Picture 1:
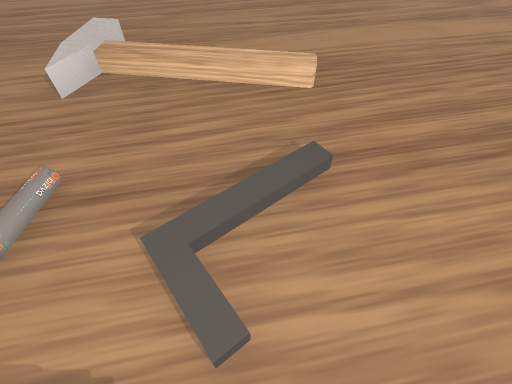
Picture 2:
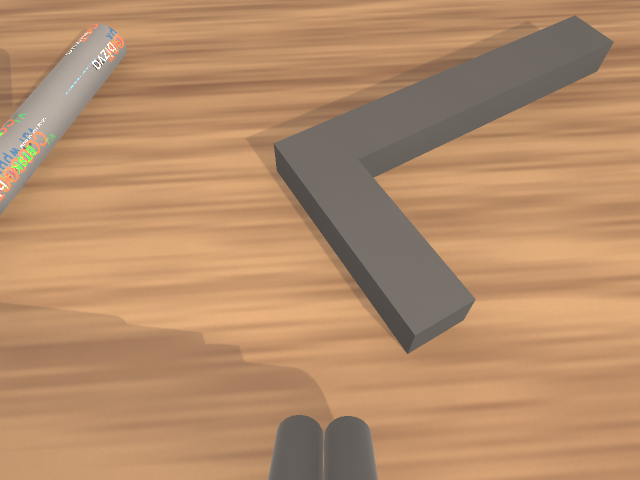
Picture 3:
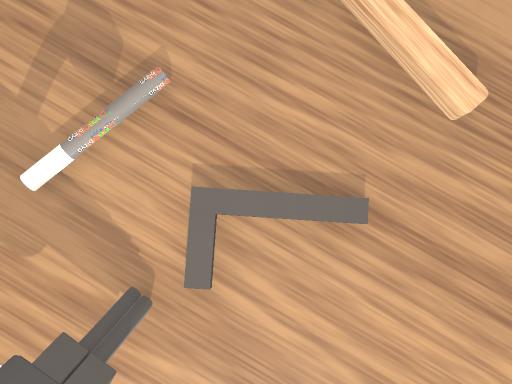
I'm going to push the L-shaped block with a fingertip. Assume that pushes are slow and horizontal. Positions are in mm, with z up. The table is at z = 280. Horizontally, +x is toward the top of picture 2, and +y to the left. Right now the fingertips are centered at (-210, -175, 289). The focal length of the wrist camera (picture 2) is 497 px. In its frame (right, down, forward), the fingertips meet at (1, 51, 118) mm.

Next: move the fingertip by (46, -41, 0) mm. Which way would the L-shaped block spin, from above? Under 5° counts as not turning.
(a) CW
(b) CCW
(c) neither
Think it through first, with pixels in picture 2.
The push goes from (323, 457) to (467, 284).
In picture 2, it goes mostly up.
The center of mass is at (434, 140). Projected to the push's height, it's at (435, 136).
The push's line passes right of the center of mass.
Pushing up, right of the center of mass, turns it counterclockwise.
Answer: b

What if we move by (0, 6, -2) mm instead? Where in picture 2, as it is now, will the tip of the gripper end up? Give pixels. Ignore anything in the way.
(298, 458)
